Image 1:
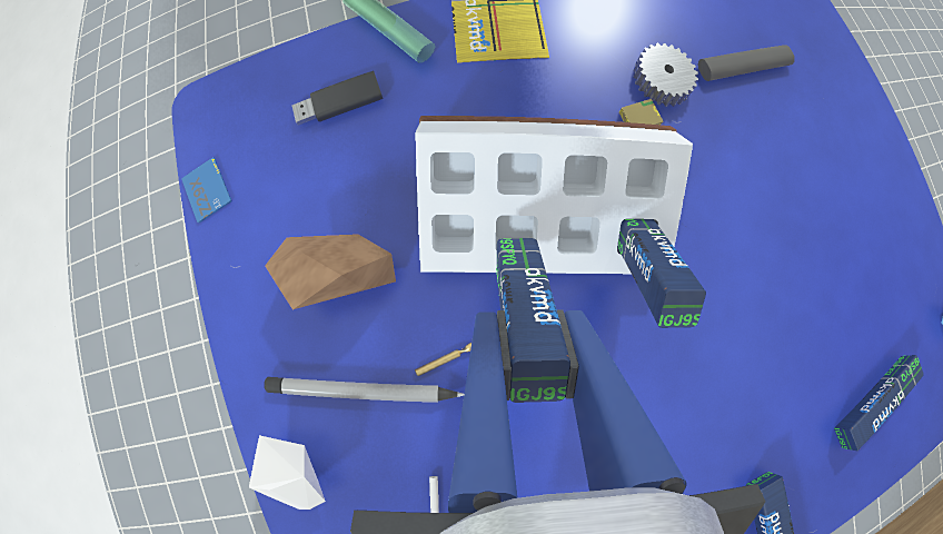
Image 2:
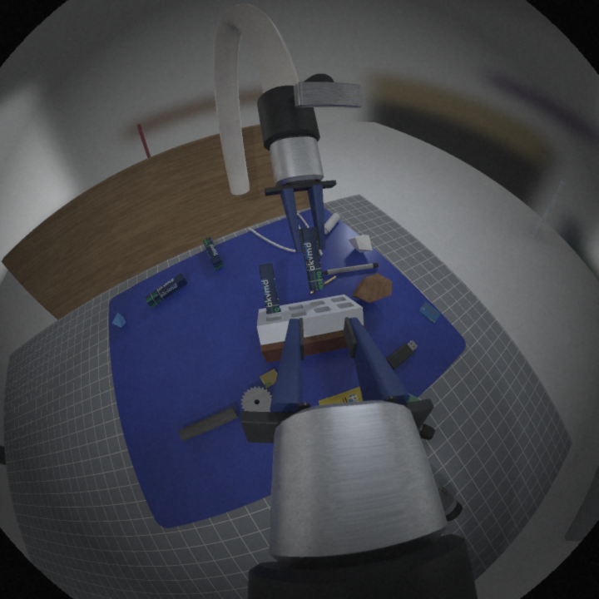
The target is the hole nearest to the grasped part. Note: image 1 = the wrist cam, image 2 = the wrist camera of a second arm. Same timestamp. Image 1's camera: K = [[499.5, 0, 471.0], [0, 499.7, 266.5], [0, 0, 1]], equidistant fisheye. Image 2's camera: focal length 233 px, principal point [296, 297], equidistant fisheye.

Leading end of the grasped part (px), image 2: [316, 288]
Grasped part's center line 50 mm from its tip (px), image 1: [530, 328]
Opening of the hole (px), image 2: [317, 303]
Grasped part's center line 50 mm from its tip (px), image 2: [310, 249]
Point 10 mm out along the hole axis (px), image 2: [316, 295]
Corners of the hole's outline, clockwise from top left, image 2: [308, 302], [322, 300], [326, 303], [311, 306]
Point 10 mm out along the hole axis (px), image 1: [518, 244]
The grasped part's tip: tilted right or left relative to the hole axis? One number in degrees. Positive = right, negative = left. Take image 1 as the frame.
-1
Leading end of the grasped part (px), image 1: [516, 256]
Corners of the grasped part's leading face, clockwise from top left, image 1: [496, 238], [537, 237], [535, 273], [496, 273]
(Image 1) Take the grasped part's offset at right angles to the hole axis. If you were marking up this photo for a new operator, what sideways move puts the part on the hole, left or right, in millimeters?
Right, 1.4 mm
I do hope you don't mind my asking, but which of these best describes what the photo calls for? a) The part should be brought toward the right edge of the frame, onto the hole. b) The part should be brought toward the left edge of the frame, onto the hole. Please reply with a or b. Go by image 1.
a
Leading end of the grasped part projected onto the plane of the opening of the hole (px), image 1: [513, 235]
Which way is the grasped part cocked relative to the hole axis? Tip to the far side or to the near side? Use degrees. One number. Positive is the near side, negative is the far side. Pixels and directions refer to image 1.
0
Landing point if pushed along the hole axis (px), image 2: [318, 303]
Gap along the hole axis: 19.5 mm
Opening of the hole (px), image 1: [516, 234]
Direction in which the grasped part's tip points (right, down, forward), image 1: [-0.01, -0.49, 0.87]
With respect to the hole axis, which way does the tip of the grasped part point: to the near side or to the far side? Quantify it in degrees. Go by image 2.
0°
